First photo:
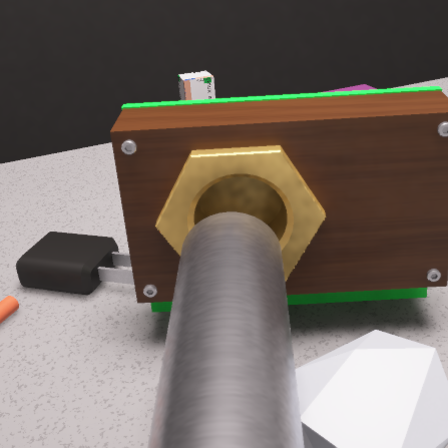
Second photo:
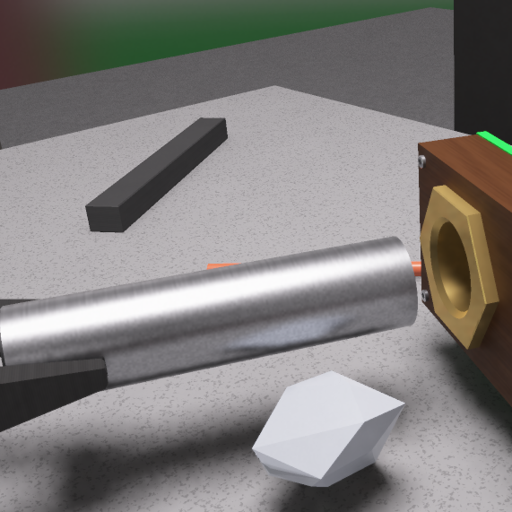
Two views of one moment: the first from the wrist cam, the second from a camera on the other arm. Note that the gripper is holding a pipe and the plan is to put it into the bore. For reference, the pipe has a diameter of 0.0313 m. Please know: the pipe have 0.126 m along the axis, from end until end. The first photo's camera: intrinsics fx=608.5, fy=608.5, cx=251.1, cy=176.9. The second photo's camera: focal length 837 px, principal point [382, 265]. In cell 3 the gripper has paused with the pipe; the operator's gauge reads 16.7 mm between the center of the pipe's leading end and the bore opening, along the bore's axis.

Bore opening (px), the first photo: [240, 222]
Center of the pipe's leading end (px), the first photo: [231, 256]
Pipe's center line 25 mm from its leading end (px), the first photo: [230, 304]
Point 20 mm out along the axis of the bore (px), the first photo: [240, 253]
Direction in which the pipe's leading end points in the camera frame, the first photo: [-0.02, -0.41, 0.91]
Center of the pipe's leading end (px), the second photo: [401, 280]
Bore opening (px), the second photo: [449, 268]
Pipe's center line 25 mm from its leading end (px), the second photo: [331, 294]
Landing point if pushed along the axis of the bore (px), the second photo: [446, 272]
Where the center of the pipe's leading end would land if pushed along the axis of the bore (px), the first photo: [232, 230]
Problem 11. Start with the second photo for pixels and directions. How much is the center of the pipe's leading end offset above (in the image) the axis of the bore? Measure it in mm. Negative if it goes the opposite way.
-1.2
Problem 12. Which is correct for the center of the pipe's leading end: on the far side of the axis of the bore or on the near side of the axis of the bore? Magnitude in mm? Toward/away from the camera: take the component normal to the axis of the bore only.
4.0 mm to the far side
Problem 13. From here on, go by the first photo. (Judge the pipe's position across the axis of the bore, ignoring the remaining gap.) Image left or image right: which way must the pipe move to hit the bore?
Image right
